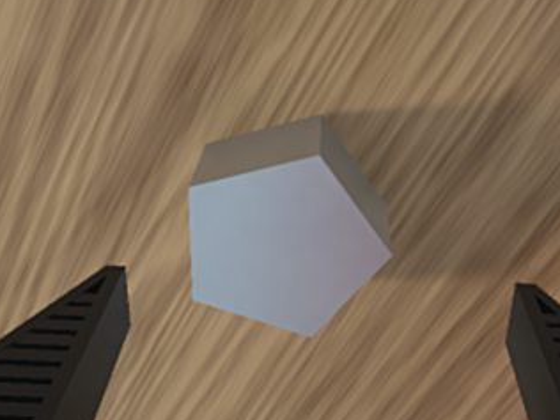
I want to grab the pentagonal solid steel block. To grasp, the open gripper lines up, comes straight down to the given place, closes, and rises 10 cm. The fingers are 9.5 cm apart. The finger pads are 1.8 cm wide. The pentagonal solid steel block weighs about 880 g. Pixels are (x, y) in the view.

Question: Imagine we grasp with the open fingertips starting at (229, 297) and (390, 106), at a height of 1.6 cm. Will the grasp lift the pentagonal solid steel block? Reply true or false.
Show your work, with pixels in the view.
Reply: Way in: clear.
The fingers overlap it by 1.9 cm from their tips.
Width at the pads: 6.7 cm
Once gripped, the pads press on it about 20° from head-on.
Weight: about 880 g
Center of mass: (283, 224), 0.3 cm horizontally from the middle of where it's gripped
The pads can hold that.
Answer: true
